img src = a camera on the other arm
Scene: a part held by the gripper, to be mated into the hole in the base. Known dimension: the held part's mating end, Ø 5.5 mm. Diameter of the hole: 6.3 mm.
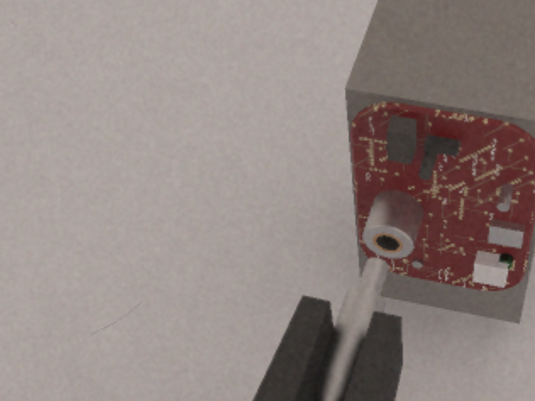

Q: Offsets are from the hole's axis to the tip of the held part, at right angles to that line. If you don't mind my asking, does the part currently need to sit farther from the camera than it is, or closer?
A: farther
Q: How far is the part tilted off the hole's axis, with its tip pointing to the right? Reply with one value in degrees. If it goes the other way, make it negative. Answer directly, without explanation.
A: +1
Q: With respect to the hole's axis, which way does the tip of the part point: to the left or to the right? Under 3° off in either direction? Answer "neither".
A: neither
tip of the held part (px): (378, 262)
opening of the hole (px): (387, 243)
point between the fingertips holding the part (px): (354, 331)
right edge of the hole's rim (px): (399, 246)
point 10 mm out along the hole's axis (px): (378, 273)
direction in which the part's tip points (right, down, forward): [0.26, -0.84, 0.48]
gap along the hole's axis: 17 mm
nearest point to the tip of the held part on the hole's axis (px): (370, 297)
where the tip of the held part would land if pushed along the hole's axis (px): (396, 206)
